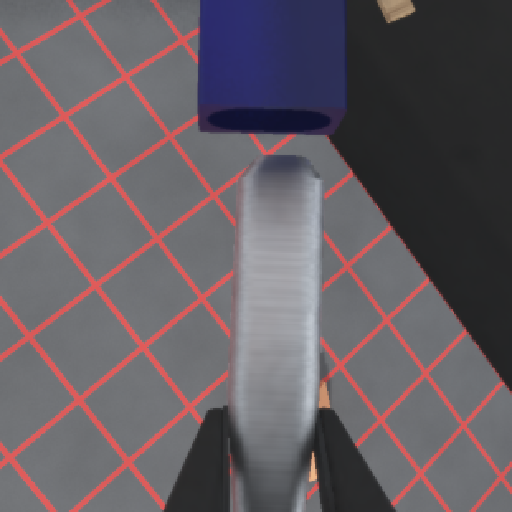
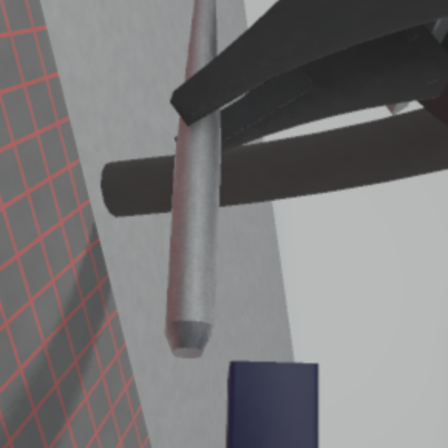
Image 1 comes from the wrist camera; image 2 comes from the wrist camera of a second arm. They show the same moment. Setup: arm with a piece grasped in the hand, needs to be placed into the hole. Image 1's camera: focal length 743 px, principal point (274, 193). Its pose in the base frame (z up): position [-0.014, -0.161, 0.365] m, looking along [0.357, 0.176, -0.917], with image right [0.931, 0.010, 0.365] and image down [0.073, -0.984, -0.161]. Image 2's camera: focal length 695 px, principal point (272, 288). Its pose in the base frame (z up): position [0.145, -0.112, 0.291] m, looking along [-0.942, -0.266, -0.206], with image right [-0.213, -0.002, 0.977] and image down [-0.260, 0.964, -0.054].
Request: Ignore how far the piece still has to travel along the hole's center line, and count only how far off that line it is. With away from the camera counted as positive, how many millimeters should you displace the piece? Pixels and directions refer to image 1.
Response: -15 mm

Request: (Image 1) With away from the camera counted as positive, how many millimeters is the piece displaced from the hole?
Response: 15 mm

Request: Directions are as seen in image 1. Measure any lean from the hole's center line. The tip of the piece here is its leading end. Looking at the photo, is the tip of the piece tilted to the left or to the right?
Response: To the right.

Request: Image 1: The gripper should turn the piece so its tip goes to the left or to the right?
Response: So the tip goes to the left.

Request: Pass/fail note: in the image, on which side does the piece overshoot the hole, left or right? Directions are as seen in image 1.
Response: Right

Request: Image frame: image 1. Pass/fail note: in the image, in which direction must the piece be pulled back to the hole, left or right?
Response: Left

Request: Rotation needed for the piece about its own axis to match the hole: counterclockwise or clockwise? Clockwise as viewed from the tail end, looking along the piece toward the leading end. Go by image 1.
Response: Clockwise

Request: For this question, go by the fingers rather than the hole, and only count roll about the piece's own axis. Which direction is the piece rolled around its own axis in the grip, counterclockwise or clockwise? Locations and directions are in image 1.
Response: Counterclockwise
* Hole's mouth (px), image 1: (269, 120)
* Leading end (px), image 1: (282, 158)
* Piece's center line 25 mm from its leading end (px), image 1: (276, 307)
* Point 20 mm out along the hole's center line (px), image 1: (268, 253)
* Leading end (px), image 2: (187, 353)
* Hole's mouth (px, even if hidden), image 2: (270, 371)
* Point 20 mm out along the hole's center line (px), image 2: (271, 264)
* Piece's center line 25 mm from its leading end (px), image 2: (194, 220)
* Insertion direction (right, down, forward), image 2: [-0.02, 0.96, -0.26]
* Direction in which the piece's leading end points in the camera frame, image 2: [-0.01, 0.96, -0.29]
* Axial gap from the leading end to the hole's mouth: 2 mm
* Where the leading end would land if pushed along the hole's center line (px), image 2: (187, 366)
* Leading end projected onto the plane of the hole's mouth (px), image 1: (282, 145)
